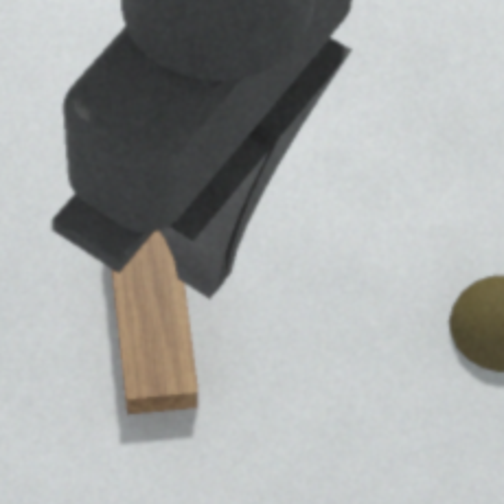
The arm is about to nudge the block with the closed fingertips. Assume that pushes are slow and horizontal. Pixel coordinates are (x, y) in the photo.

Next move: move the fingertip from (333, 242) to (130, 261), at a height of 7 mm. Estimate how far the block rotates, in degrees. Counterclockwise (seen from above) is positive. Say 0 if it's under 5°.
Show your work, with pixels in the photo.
In the photo, it goes mostly left.
The center of mass is at (152, 317).
The push's line passes above the center of mass.
Pushing left, above the center of mass, turns it counterclockwise.
Answer: 34
